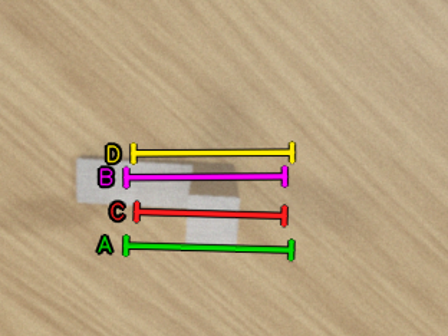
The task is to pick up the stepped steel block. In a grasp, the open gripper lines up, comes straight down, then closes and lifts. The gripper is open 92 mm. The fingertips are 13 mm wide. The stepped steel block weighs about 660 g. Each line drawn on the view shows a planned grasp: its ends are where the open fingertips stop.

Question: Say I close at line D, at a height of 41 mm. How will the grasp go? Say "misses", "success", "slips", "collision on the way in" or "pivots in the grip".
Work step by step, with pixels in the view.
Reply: Open fingertips: (133, 153) and (292, 152)
Way in: clear.
Between the pads: nothing. They close 9 mm to the side of it.
Answer: misses
